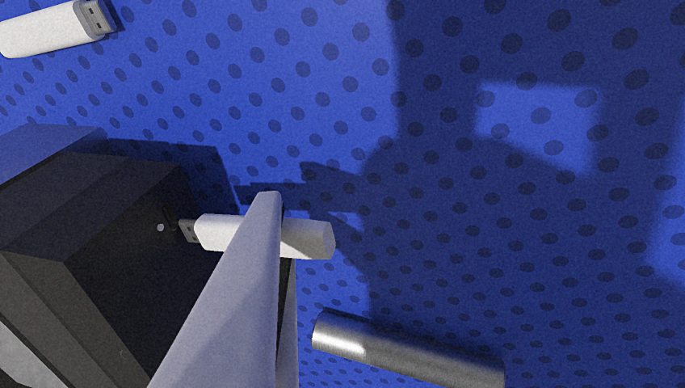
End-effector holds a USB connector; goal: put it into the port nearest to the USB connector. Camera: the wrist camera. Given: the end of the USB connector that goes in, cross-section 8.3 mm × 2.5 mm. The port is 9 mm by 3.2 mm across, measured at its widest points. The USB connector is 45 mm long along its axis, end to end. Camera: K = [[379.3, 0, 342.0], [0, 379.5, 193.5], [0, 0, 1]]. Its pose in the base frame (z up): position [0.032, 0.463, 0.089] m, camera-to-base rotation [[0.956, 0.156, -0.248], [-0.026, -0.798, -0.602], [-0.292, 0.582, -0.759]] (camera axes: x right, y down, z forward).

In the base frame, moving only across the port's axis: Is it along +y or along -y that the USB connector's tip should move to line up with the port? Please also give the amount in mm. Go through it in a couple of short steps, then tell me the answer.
Move down in the image ≈ -3.1 mm, along [0.06, -0.70, 0.71]
Move farther from the camera ≈ -5.2 mm, along [0.06, -0.71, -0.70]
y: -3.1 × -0.7 + -5.2 × -0.71 = 5.9 mm
So: +y, 5.9 mm
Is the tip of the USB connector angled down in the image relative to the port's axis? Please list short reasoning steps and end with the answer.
Tip at (185, 230)
30 mm back along its center line: (276, 237)
If it were straight, that would be at (278, 243)
The difference has a component of 6.5 px up in the image
At about 3.84 px/mm, that's 6.5 / 3.84 = 1.7 mm
Its tail end leans asin(1.7 / 30) = 3° that way, so its tip points down in the image
So: yes
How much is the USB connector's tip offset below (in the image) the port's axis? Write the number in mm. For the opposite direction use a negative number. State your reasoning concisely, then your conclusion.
Tip at (185, 230), port at (170, 217)
Gap along the axis ≈ 1.6 mm
Pushed straight in, it lands at (180, 229)
Its miss has a component of 11.1 px down in the image
Scale that way ≈ 3.56 px/mm
Offset = 11.1 / 3.56 = 3.1 mm
So: 3.1
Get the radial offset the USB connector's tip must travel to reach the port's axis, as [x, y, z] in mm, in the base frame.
[-0.5, 5.9, 1.4]
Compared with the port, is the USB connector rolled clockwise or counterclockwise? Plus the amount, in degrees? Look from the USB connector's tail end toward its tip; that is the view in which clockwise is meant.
0°
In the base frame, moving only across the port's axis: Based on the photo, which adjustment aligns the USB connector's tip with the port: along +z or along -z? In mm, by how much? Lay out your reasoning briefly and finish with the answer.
Move down in the image ≈ -3.1 mm, along [0.06, -0.70, 0.71]
Move farther from the camera ≈ -5.2 mm, along [0.06, -0.71, -0.70]
z: -3.1 × 0.71 + -5.2 × -0.7 = 1.4 mm
So: +z, 1.4 mm
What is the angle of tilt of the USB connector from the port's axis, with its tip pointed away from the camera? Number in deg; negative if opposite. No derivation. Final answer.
3
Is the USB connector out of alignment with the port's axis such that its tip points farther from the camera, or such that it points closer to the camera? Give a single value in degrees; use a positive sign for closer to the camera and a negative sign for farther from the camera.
-3
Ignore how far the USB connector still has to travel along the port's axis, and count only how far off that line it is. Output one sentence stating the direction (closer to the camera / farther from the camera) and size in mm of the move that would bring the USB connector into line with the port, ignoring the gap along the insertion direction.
Move it 5.2 mm closer to the camera.
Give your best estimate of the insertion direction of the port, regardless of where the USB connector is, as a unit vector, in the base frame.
[-1.00, -0.08, 0.00]
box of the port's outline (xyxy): [162, 203, 178, 230]
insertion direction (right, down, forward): [-0.95, -0.09, 0.30]
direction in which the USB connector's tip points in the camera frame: [-0.94, -0.02, 0.34]
